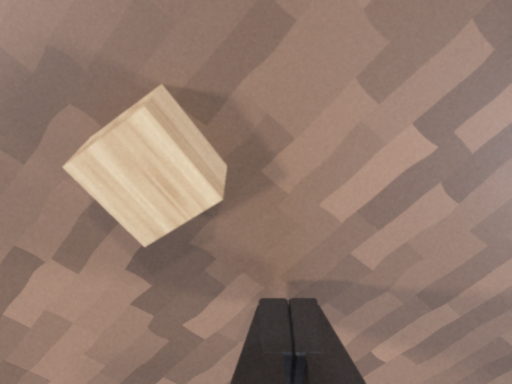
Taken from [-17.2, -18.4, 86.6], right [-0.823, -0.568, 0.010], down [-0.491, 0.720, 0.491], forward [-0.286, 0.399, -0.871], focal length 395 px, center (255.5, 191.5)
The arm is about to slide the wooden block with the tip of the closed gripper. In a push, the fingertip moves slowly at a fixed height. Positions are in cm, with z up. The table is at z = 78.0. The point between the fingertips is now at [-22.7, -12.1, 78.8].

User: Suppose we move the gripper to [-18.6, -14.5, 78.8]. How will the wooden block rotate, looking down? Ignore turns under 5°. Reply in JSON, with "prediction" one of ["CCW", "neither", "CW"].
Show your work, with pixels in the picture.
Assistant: The push goes from [286, 316] to [204, 179].
In the picture, it goes mostly up.
The center of mass is at [153, 166].
The push's line passes right of the center of mass.
Pushing up, right of the center of mass, turns it counterclockwise.
Answer: {"prediction": "CCW"}

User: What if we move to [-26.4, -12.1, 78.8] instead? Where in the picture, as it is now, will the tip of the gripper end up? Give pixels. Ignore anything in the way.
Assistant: [386, 366]
